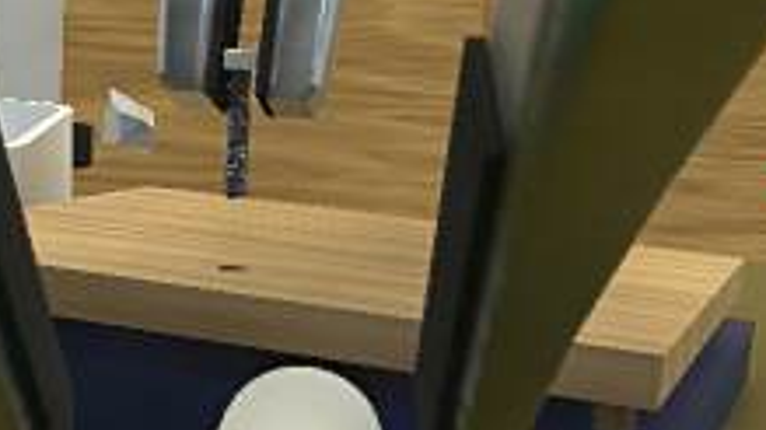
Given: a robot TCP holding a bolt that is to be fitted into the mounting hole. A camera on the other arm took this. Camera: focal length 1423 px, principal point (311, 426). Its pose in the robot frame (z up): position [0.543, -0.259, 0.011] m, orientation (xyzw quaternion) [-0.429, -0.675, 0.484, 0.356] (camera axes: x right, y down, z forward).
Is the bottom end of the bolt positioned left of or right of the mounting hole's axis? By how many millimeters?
0.1 mm left

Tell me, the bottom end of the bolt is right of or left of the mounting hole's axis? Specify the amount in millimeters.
0.1 mm left

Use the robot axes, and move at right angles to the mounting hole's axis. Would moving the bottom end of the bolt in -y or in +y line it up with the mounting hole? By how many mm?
7.3 mm -y

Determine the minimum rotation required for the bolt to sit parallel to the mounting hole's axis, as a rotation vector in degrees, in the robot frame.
[0, 0, 0]

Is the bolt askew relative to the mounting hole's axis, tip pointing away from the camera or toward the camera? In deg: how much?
Unclear from this view: probably between 15 deg toward and 21 deg away. I'd look again from closer, or from another side.

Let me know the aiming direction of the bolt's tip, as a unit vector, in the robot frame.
[0.00, 0.00, -1.00]

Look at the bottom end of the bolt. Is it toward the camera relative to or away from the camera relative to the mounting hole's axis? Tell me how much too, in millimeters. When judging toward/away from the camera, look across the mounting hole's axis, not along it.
Hard to tell from this view: somewhere between 27.0 mm toward and 16.0 mm toward. I'd look again from closer, or from another side.

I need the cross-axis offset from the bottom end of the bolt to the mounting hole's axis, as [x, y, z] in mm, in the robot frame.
[-15.9, -7.3, 0.0]

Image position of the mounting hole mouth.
(232, 268)

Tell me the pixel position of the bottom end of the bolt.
(235, 197)

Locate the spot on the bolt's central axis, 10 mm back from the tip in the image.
(239, 113)

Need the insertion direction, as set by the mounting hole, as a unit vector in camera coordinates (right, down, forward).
[-0.07, 0.96, 0.28]

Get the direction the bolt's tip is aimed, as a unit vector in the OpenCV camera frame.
[-0.07, 0.96, 0.28]

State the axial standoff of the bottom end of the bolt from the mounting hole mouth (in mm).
11.8

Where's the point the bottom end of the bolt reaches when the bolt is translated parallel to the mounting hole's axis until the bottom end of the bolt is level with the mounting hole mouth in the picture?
(230, 293)
